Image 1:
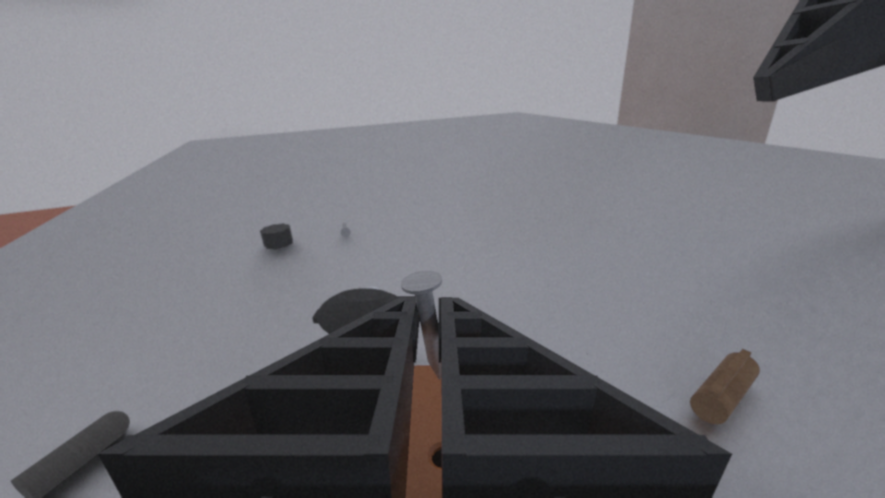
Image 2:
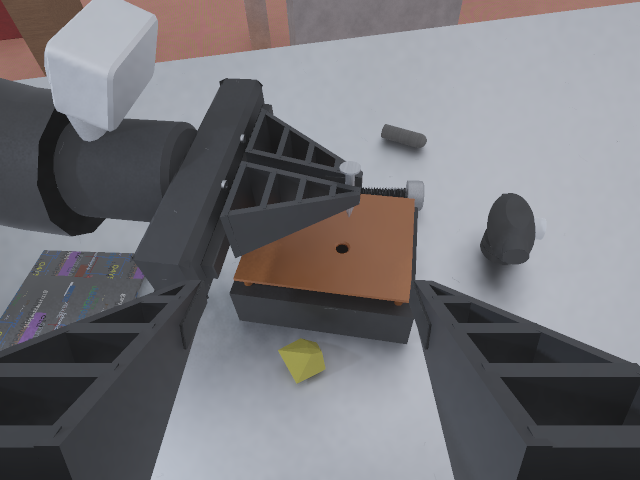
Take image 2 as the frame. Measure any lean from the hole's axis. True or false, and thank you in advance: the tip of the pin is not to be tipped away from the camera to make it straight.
False
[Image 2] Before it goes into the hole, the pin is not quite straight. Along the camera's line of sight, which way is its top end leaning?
Away from the camera
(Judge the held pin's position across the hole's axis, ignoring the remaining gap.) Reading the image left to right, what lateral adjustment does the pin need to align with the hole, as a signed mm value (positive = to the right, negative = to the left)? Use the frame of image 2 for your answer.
-4 mm
